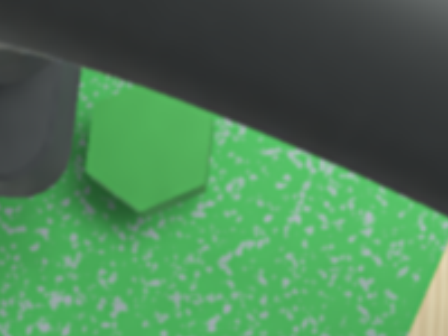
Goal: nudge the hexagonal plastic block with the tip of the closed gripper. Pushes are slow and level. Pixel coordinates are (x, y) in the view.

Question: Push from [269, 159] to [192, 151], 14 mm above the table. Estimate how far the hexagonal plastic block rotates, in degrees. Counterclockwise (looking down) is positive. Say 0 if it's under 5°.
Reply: 0
